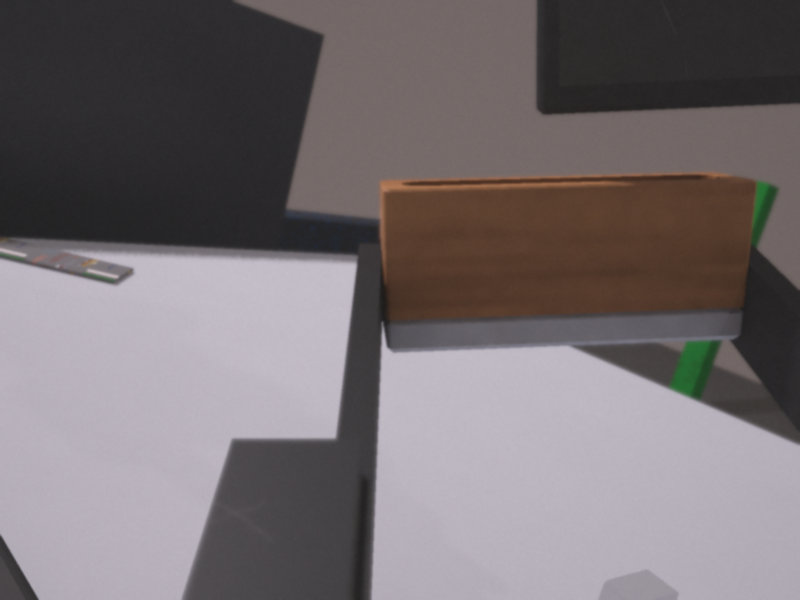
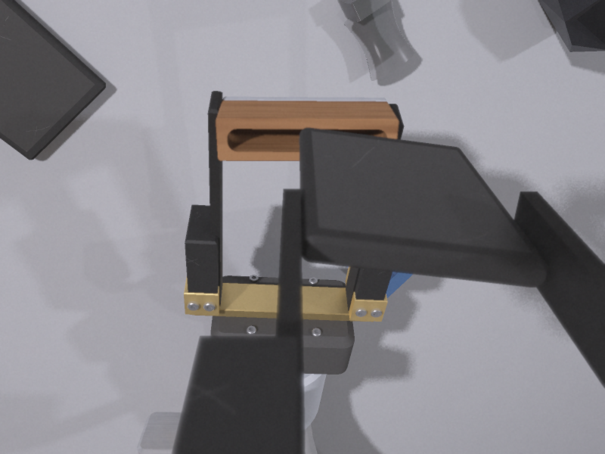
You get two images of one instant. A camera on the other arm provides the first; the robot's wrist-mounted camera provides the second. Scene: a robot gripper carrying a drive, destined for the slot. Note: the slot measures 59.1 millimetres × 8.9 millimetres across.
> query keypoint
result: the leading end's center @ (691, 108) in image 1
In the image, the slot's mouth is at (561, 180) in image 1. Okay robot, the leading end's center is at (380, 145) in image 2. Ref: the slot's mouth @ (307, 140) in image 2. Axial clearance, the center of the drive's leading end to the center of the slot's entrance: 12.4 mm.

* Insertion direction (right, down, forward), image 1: [0.02, 0.97, 0.26]
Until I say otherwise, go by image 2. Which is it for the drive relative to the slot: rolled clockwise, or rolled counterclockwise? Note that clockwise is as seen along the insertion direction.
Clockwise
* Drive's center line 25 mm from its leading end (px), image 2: (391, 173)
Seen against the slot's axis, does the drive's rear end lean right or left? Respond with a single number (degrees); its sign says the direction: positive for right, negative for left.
-1.2
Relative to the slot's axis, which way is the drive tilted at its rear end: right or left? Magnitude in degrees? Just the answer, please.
1.2° left
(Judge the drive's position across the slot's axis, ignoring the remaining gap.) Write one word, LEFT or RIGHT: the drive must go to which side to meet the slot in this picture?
LEFT
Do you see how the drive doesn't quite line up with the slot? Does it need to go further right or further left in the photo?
It needs to go further left.
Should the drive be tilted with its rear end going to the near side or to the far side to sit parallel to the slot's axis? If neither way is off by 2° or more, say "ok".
ok
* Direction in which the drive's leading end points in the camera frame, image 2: [-0.01, -0.47, 0.88]
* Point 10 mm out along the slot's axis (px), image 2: (308, 150)
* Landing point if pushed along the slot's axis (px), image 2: (375, 133)
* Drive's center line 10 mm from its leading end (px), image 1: (694, 51)
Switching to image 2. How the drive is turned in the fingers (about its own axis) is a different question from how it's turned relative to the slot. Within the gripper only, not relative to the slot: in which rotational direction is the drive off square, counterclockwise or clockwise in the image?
Clockwise
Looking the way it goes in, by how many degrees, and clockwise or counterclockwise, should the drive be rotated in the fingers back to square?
It should be rotated 7.0° counterclockwise back to square.
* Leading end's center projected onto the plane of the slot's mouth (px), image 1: (686, 175)
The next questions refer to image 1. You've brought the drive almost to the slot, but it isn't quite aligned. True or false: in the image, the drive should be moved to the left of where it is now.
True
